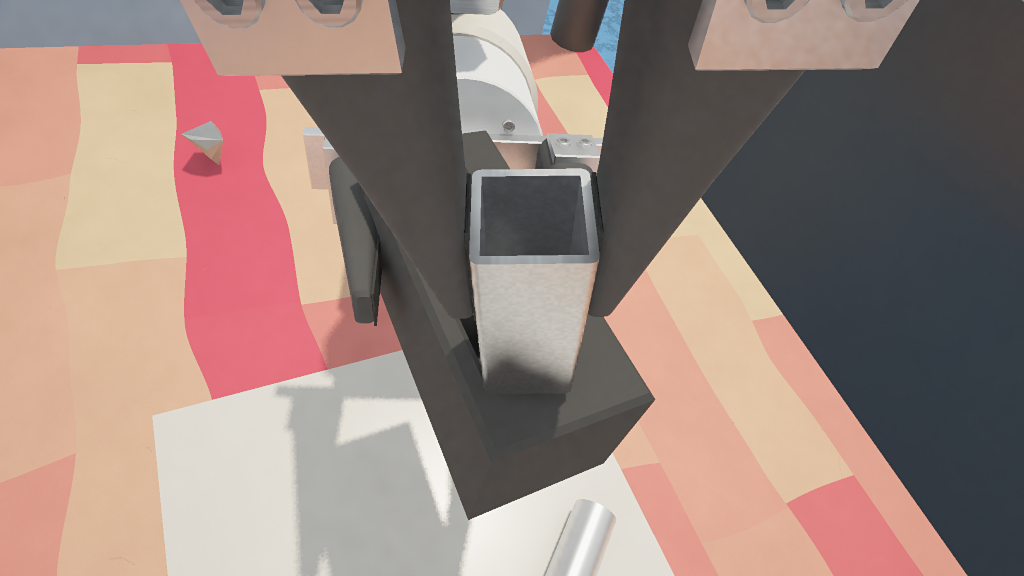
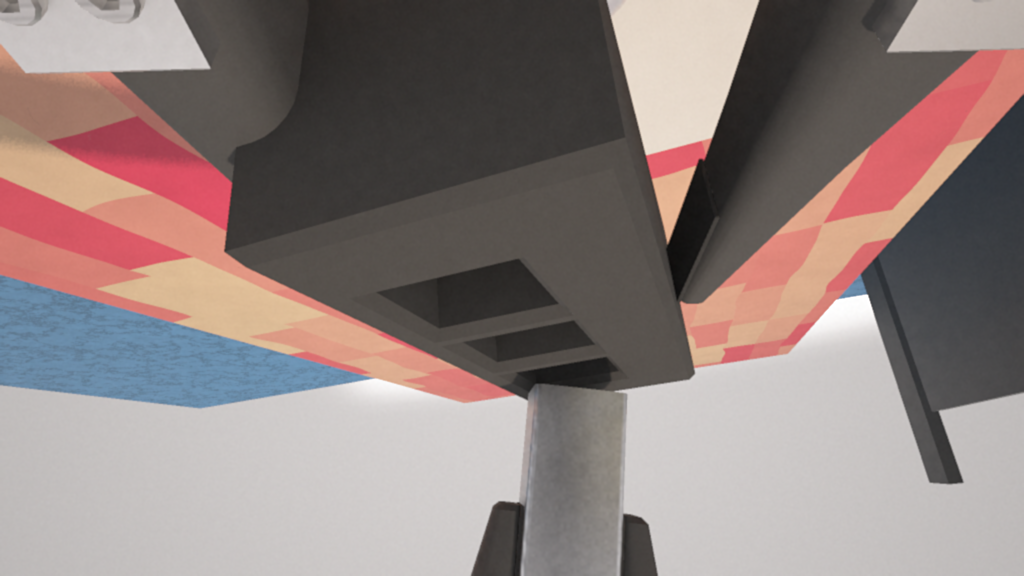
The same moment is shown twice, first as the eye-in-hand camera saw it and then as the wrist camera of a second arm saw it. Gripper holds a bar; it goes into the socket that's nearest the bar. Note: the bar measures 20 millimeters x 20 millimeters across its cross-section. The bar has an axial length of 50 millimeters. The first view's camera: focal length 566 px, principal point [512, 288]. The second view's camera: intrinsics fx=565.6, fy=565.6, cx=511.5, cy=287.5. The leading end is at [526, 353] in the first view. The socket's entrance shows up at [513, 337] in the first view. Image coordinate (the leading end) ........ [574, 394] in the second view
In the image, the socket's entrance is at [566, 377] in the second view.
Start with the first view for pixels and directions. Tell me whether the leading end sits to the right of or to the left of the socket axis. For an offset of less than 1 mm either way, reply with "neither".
Right

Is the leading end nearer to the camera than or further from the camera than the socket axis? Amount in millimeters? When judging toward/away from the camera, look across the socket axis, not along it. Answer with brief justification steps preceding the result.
The first view: leading end at [526, 353], socket at [513, 337]
The second view: leading end at [574, 394], socket at [566, 377]
Let g be the gap along the axis, d the offset away from the first view's camera, and s the offset to the right in the first view
s ≈ 4.3 mm
In the first view it looks -2.8 mm out along the axis: 0.57 g + 0.82 d - 0.02 s = -2.8
In the second view it looks 4.0 mm out along the axis: 0.98 g - 0.19 d + 0.1 s = 4.0
Solving: g = 2.6 mm, d = -5.1 mm
=> 5.1 mm nearer

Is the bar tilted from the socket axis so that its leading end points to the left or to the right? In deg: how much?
8° right

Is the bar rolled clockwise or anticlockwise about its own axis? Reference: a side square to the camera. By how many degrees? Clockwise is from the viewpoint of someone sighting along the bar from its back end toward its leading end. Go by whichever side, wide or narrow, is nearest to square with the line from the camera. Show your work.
Across its leading end, its midline runs from [484, 354] to [569, 353]
Square to the camera, that would run from [484, 351] to [569, 355]
So it's rolled about 4° anticlockwise
=> 4° anticlockwise

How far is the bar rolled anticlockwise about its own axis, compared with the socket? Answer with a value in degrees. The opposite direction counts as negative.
-24

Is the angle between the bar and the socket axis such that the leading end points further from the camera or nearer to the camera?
Further

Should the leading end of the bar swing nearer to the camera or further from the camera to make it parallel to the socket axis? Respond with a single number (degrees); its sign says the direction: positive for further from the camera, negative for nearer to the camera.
-8

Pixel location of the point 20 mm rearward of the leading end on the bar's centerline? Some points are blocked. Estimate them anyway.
[528, 309]

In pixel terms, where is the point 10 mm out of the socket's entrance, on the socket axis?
[521, 313]

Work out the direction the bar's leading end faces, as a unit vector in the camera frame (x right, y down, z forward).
[0.00, 0.55, 0.84]

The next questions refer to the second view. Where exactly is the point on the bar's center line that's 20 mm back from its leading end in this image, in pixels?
[569, 485]

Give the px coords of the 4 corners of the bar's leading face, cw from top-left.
[536, 383], [629, 393], [608, 403], [527, 394]

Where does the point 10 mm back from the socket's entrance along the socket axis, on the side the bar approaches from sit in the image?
[572, 422]

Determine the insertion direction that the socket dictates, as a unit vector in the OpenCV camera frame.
[-0.09, -0.92, 0.38]

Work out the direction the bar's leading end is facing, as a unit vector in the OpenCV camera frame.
[0.10, -0.95, 0.31]

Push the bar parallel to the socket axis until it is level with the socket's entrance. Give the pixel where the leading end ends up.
[573, 382]

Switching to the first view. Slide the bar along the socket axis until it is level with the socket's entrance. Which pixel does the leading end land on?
[524, 359]
